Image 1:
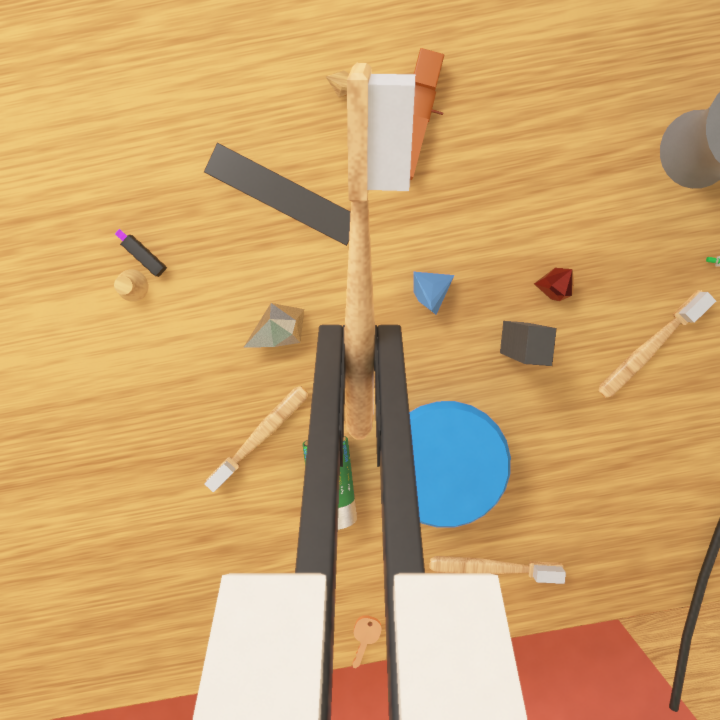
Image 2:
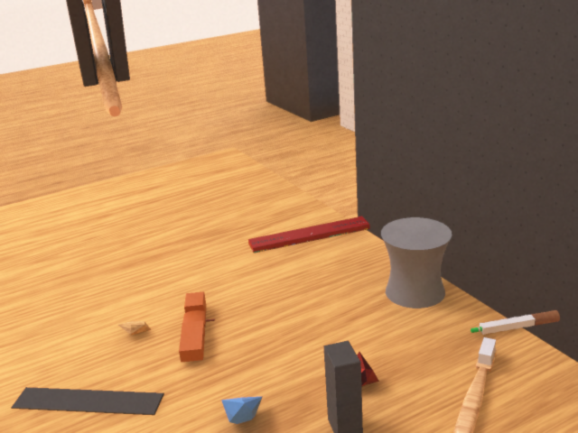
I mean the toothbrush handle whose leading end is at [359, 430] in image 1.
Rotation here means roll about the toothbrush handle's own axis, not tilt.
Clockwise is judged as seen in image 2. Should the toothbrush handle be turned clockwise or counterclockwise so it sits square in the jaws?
clockwise
